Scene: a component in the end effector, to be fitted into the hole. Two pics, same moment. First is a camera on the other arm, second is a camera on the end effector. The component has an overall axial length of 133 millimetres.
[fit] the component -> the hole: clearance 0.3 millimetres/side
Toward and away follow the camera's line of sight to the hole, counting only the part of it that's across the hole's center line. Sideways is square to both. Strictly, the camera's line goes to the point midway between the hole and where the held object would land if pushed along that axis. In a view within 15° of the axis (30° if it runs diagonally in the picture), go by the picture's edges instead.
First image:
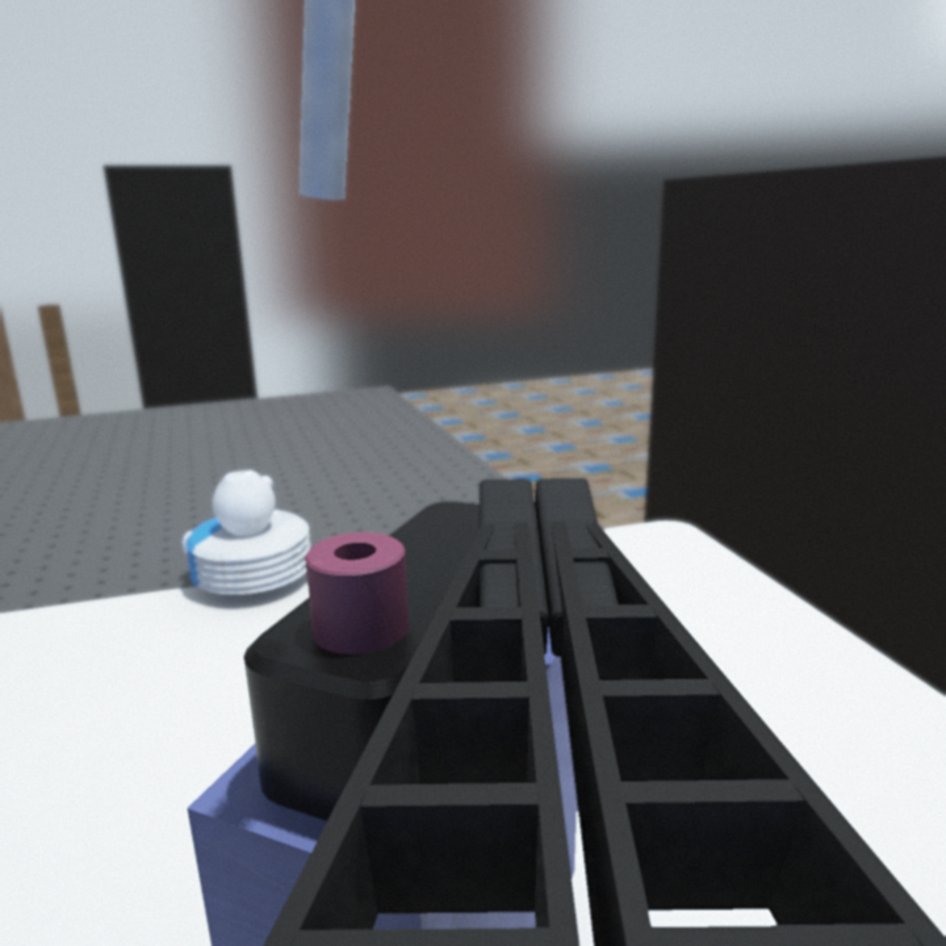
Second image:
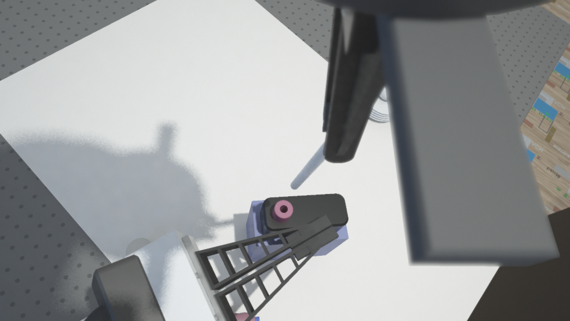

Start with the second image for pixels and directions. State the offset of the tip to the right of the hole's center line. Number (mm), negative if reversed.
-1.0
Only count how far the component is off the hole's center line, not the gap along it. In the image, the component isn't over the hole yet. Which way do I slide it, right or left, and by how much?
Right, 1.0 mm
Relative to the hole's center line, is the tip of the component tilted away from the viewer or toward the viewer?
away
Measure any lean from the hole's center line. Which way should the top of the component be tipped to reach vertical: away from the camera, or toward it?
away
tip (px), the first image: [321, 195]
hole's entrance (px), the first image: [355, 551]
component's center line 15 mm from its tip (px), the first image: [327, 70]
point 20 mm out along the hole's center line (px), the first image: [345, 428]
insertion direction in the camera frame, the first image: [0.02, 0.95, 0.32]
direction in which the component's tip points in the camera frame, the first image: [-0.13, 0.90, 0.42]
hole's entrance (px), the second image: [283, 209]
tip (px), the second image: [294, 185]
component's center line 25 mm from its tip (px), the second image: [301, 177]
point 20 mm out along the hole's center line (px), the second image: [288, 201]
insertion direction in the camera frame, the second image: [-0.16, 0.42, 0.89]
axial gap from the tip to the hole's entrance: 52.6 mm
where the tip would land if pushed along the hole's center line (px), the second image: [282, 208]
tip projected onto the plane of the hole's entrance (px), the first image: [350, 553]
